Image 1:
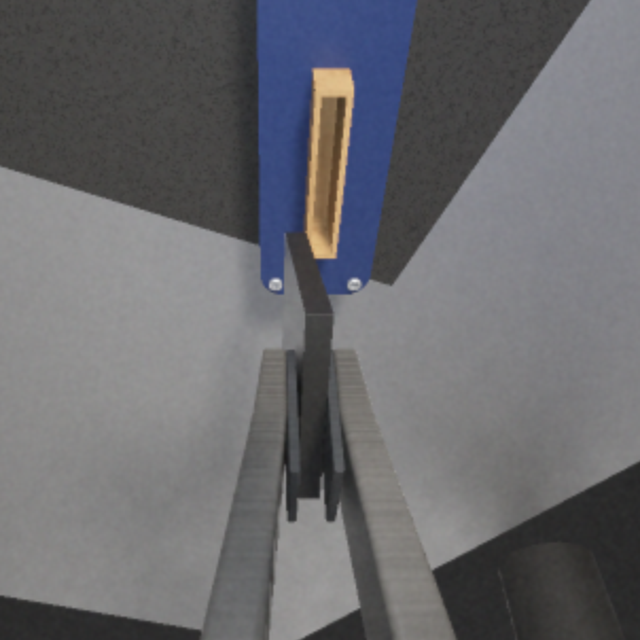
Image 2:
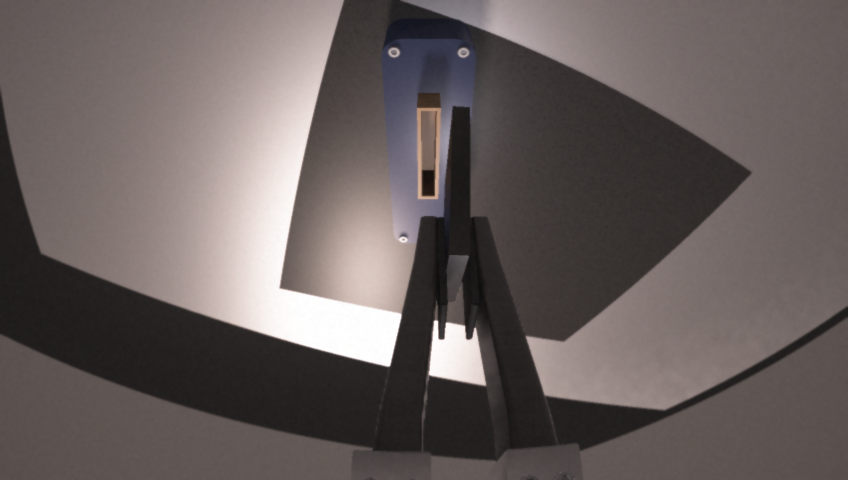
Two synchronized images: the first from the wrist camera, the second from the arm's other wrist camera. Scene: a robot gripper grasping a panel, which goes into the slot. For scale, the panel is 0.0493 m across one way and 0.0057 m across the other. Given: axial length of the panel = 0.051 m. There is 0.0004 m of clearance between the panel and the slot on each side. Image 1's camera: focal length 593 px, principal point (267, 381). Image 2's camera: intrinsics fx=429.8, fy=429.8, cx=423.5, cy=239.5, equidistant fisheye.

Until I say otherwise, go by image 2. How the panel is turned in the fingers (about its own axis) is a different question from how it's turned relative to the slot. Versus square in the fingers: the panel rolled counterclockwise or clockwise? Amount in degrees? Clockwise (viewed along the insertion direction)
Clockwise, 1°
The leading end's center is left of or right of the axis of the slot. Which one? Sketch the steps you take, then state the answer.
Leading end at (455, 149), slot at (428, 157)
Gap along the axis ≈ 27.3 mm
Pushed straight in, it lands at (452, 110)
Its miss has a component of 25.9 px right
Scale that way ≈ 2.28 px/mm
Offset = 25.9 / 2.28 = 11.4 mm
=> Right
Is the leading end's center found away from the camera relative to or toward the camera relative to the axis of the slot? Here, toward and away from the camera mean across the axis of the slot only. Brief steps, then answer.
Image 2: leading end at (455, 149), slot at (428, 157)
Image 1: leading end at (292, 314), slot at (326, 184)
Let g be the gap along the axis, d the offset away from image 2's camera, and s the offset to the right in image 2
s ≈ 11.4 mm
In image 2 it looks -2.9 mm out along the axis: 0.62 g + 0.78 d - 0.04 s = -2.9
In image 1 it looks 34.3 mm out along the axis: 0.53 g - 0.84 d - 0.1 s = 34.3
Solving: g = 27.4 mm, d = -24.9 mm
=> Toward
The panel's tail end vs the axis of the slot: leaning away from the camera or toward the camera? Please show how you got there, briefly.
If it were straight, the panel would be seen about 38° from end-on
It's seen about 55° from end-on
Its tail end leans 55 - 38 = 17° away from the camera, so its leading end points toward the camera
=> Away
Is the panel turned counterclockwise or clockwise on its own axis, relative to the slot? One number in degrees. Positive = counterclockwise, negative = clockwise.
-1
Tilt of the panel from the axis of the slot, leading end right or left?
Right
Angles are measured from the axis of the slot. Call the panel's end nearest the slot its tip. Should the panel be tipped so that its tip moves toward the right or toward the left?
Its tip should move toward the left.
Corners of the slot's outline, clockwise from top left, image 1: (321, 96), (347, 96), (331, 254), (310, 254)
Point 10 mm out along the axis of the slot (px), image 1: (329, 203)
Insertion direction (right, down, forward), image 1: [0.00, -0.76, 0.65]
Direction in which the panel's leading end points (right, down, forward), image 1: [-0.05, -0.53, 0.84]
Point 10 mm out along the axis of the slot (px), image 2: (428, 171)
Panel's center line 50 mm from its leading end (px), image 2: (452, 278)
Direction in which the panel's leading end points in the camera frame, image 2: [0.05, -0.92, 0.39]
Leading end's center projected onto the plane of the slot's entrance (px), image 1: (290, 255)
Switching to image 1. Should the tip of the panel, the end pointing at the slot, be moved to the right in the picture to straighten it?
Yes
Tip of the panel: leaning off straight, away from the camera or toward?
Away
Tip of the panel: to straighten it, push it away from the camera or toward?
Toward
